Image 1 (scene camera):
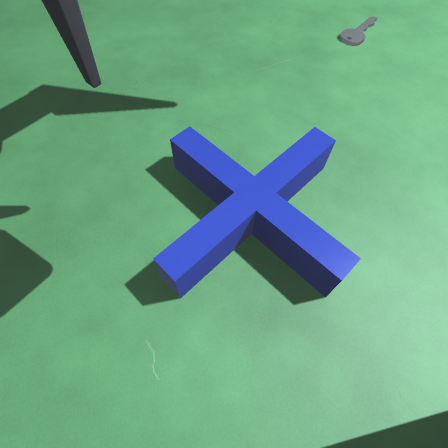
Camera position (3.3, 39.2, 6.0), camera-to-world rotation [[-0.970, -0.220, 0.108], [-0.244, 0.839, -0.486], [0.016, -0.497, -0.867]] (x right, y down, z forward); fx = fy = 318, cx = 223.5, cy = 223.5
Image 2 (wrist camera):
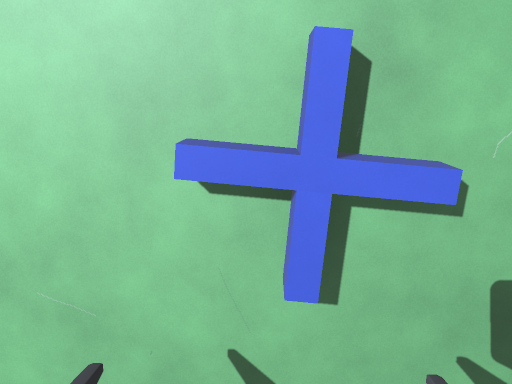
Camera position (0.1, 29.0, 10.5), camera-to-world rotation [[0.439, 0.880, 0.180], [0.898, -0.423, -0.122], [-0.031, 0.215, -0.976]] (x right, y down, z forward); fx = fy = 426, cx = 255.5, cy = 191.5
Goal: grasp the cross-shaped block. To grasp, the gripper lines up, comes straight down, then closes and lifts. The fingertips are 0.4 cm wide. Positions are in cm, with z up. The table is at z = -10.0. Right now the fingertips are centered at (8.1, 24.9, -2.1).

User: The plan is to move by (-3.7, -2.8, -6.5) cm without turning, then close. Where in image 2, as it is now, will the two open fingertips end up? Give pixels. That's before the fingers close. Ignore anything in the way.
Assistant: (67, 242) and (292, 248)

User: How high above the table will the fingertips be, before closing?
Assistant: 1.4 cm

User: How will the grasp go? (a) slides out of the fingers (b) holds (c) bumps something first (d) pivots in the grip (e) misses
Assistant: c
